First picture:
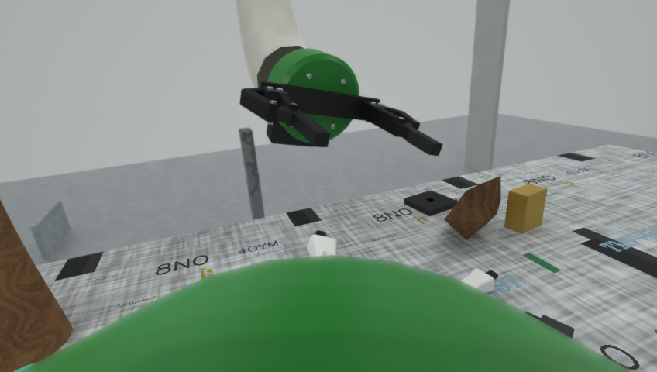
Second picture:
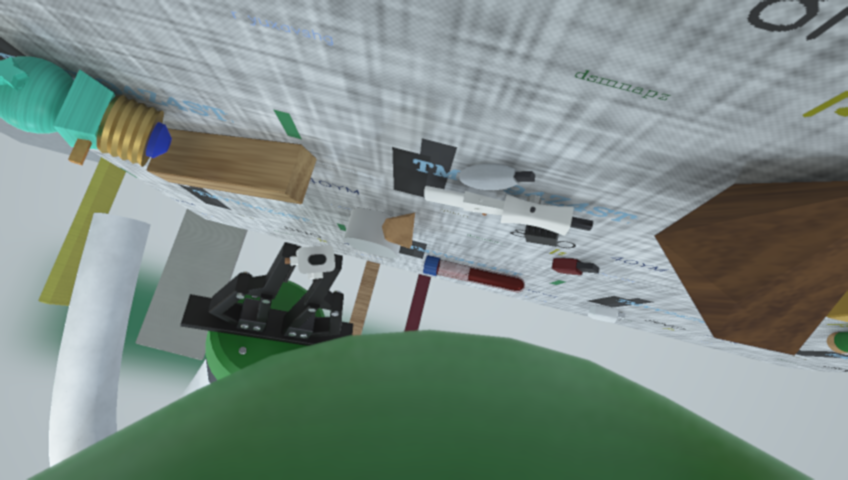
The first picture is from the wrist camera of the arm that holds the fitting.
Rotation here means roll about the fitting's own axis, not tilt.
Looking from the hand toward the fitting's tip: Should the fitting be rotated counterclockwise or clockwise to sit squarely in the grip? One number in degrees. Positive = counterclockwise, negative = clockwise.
19

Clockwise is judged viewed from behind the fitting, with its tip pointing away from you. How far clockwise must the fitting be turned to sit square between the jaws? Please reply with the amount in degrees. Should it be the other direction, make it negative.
-19

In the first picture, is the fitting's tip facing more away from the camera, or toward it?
Away

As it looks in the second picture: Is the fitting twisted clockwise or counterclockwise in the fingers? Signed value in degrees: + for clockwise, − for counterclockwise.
-19
